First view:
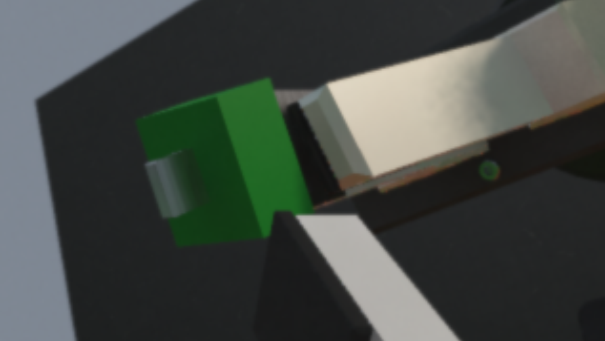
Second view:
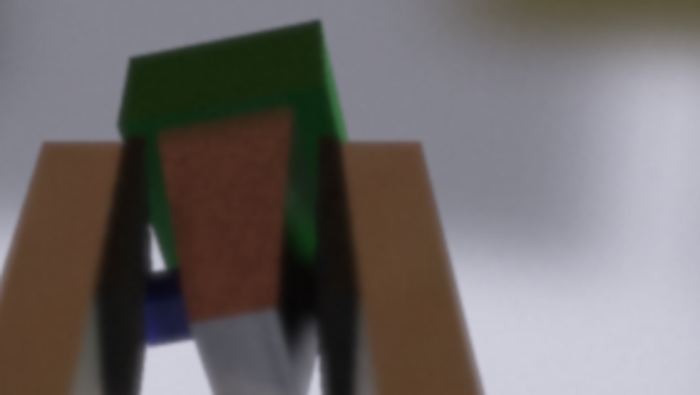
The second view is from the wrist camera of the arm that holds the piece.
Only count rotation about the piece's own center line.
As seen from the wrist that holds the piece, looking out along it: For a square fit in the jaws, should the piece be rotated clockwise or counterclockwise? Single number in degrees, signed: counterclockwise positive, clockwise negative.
-13
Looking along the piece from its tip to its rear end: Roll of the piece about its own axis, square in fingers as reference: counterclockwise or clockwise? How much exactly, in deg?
13° clockwise
